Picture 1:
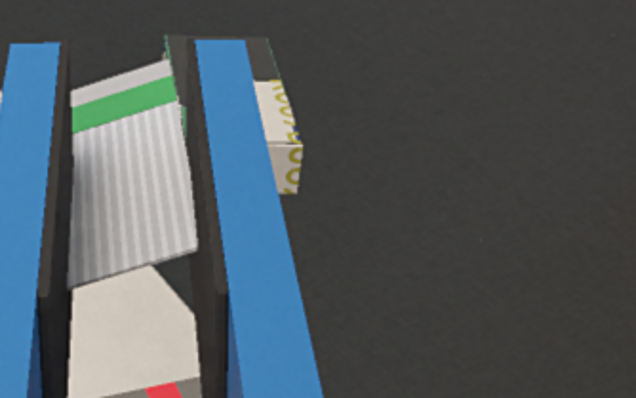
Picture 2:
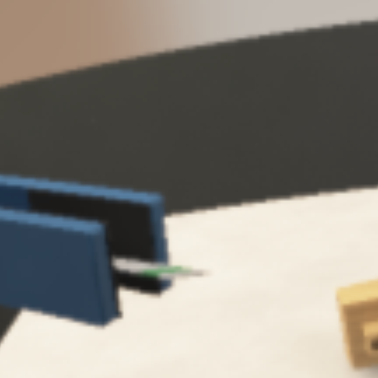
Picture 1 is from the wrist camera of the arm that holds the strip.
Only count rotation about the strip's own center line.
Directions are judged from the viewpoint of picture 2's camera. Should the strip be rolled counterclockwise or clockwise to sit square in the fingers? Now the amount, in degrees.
Counterclockwise, 18°

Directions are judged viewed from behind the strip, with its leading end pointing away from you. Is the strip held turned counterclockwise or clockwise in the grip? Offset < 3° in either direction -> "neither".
Counterclockwise

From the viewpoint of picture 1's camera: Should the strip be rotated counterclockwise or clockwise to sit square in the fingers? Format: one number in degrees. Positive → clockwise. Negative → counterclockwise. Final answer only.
18
